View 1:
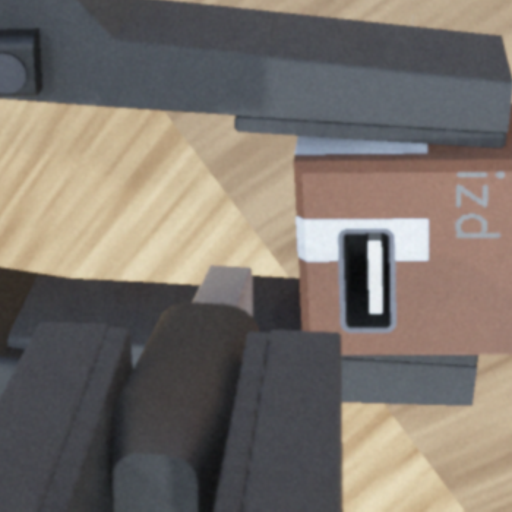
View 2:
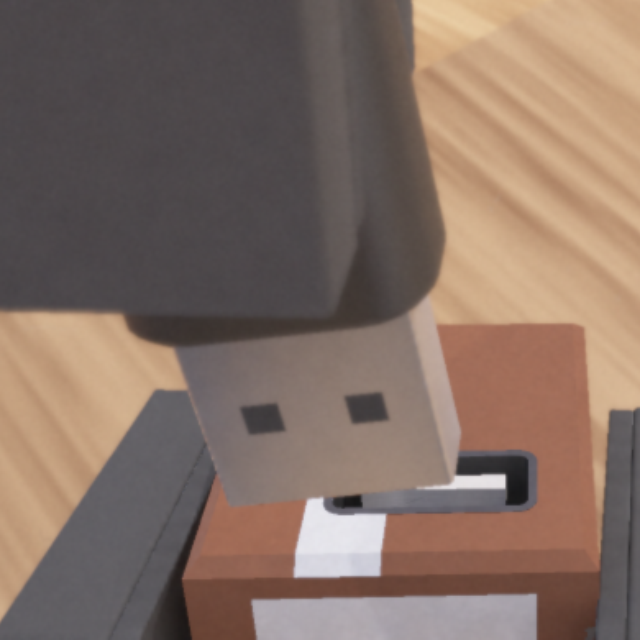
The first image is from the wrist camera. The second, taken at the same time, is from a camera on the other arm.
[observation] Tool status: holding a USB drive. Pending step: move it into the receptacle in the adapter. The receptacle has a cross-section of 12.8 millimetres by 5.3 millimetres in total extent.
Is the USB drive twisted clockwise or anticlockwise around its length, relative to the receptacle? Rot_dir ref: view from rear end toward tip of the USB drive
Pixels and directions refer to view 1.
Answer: clockwise

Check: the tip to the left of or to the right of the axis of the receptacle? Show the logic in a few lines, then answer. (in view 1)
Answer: Tip at [231, 318], receptacle at [367, 281]
Gap along the axis ≈ 11.9 mm
Pushed straight in, it lands at [244, 258]
Its miss has a component of 125.0 px to the left
Scale that way ≈ 8.83 px/mm
Offset = 125.0 / 8.83 = 14.2 mm
So: left

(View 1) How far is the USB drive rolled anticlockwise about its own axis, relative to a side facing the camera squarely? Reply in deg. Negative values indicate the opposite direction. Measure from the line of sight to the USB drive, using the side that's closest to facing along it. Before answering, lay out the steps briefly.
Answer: Across its tip, its midline runs from [209, 317] to [252, 319]
Square to the camera, that would run from [211, 310] to [251, 326]
So it's rolled about 19° anticlockwise
So: 19

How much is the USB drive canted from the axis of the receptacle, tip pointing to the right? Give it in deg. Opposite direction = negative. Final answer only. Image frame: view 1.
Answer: 3

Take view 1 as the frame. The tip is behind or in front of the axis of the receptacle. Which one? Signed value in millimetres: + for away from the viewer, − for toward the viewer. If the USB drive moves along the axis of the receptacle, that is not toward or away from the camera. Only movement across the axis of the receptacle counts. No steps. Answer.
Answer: -1.0

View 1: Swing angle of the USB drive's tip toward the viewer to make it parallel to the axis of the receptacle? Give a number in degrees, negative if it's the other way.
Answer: 8

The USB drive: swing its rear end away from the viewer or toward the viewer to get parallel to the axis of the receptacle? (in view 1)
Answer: away
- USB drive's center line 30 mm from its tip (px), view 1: [168, 480]
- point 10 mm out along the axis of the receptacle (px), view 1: [365, 332]
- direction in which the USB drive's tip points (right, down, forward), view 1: [0.08, -0.30, 0.95]
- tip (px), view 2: [347, 470]
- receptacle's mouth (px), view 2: [432, 481]
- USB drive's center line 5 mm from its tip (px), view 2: [326, 396]
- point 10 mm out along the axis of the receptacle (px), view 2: [426, 356]
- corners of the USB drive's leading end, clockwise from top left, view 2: [247, 454], [462, 432], [454, 487], [228, 510]
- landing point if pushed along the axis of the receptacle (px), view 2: [362, 636]
